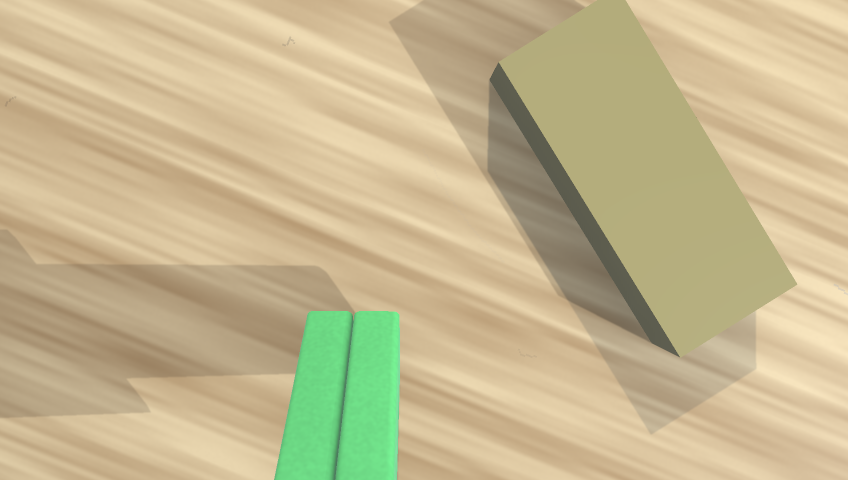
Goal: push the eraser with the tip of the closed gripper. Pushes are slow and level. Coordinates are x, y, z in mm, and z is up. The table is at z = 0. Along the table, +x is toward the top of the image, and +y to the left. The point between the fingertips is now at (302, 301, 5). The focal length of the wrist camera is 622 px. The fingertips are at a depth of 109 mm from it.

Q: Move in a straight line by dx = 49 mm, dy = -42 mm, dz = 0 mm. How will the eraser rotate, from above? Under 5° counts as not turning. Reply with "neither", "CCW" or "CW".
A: CW

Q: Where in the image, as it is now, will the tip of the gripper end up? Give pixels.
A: (598, 58)
